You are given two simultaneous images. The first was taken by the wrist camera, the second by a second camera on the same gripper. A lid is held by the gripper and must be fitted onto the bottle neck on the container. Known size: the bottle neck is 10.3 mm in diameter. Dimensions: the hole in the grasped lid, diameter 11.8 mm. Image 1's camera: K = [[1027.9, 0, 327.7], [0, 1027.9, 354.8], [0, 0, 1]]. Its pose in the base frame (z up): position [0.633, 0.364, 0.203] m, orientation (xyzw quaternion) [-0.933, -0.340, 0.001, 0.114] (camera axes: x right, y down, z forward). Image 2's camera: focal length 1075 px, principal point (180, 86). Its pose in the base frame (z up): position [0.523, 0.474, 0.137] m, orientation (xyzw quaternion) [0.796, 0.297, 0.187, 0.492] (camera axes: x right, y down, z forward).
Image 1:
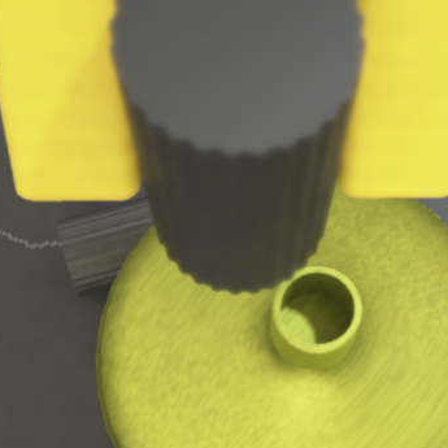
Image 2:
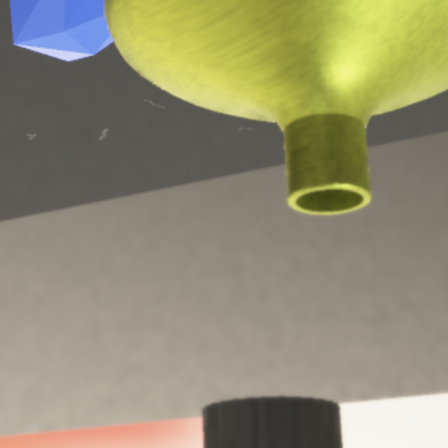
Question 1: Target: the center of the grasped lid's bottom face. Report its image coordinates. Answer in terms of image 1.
(240, 211)
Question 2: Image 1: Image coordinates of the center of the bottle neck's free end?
(318, 308)
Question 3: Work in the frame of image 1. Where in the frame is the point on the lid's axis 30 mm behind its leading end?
(238, 41)
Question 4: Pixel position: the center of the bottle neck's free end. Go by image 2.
(329, 200)
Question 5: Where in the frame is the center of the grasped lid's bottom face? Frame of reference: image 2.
(270, 408)
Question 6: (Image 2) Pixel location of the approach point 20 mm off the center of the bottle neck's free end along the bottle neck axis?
(341, 364)
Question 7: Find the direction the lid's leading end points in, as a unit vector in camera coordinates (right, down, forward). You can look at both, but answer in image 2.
[-0.01, -0.90, 0.44]
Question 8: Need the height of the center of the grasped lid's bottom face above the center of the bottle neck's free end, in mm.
25.3 mm
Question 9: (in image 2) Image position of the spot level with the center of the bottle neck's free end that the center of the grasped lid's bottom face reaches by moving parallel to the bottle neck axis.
(261, 195)
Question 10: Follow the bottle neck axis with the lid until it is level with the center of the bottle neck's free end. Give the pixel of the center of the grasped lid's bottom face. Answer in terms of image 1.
(242, 289)
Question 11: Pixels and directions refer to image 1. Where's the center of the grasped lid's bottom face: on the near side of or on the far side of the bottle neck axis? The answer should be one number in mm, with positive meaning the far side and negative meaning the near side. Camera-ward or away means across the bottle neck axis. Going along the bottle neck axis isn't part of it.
1.1
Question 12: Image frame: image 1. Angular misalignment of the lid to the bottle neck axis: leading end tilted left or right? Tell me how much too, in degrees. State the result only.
0 degrees
